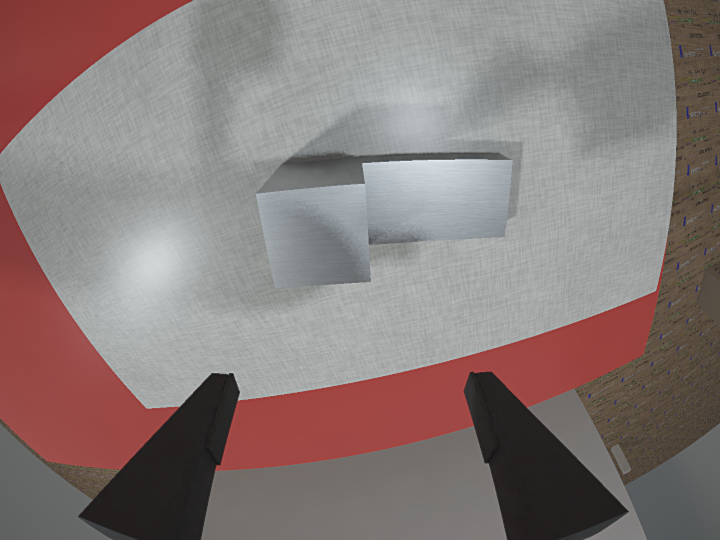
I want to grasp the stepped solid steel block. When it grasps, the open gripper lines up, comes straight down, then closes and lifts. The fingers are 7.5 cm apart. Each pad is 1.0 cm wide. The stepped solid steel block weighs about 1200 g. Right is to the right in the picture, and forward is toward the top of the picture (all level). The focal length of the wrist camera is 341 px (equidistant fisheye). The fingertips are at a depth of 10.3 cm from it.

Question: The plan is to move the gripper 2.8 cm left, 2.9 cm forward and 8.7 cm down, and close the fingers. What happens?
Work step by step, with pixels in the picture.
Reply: Open fingertips: (222, 208) and (370, 205)
Their height above the table: 2.0 cm
Way in: clear.
The fingers overlap it by 3.1 cm from their tips.
Width at the pads: 4.3 cm
Once gripped, the pads press on it about 5° from head-on.
Weight: about 1200 g
Center of mass: (363, 209), 2.1 cm horizontally from the middle of where it's gripped
The pads can hold that.
Answer: It's held firmly, and lifts cleanly.
